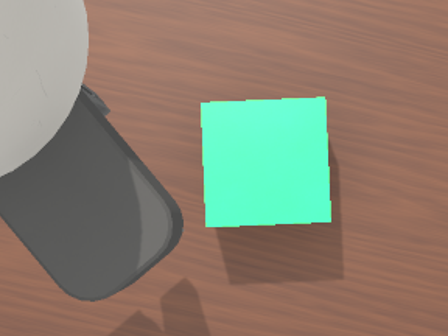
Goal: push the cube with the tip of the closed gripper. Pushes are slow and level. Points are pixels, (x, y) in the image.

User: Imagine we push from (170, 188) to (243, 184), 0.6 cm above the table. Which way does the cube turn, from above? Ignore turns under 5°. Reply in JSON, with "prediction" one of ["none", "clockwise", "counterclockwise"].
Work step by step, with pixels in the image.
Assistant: In the image, it goes mostly right.
The center of mass is at (266, 165).
The push's line passes below the center of mass.
Pushing right, below the center of mass, turns it counterclockwise.
Answer: {"prediction": "counterclockwise"}
